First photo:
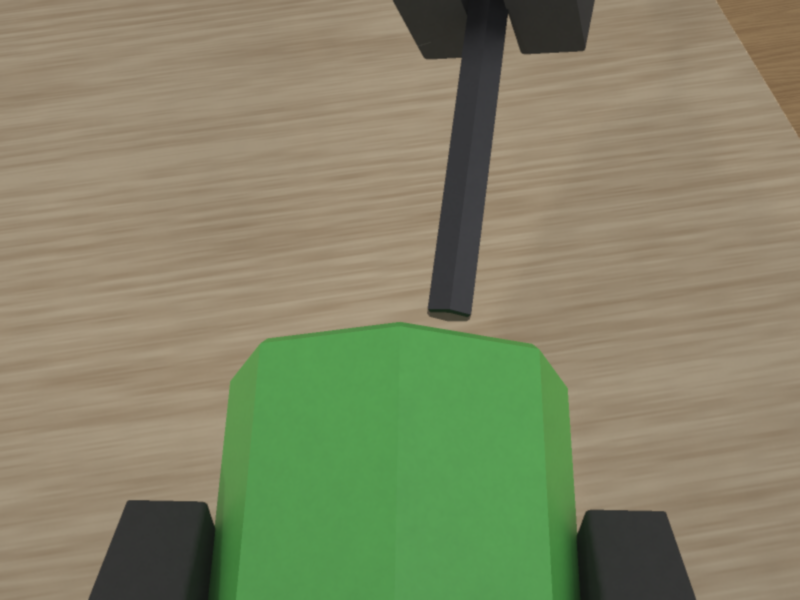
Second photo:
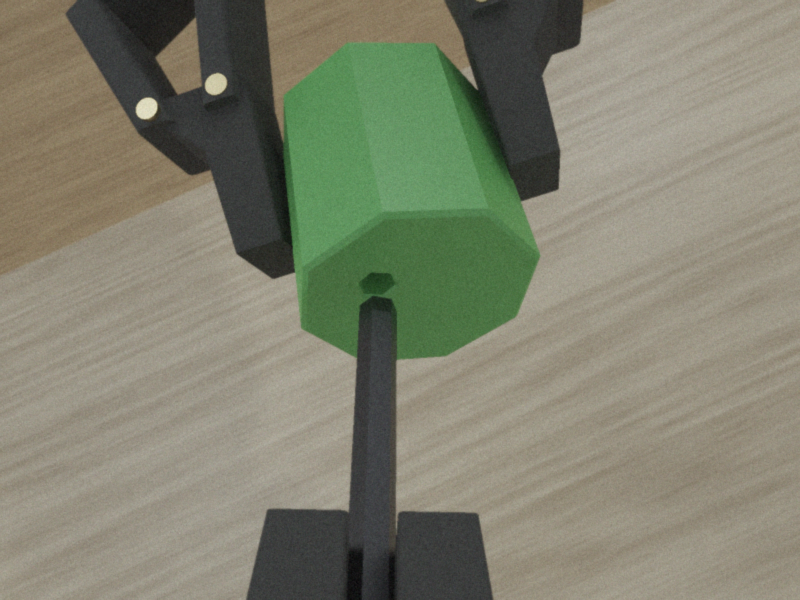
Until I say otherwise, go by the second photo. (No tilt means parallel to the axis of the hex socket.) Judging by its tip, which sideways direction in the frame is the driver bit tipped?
Right

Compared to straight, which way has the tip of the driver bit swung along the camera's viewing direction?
Away from the camera

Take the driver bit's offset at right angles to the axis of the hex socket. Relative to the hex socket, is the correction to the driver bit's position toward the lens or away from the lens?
Away from the lens

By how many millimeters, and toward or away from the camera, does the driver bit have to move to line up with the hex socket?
1.7 mm away from the camera.
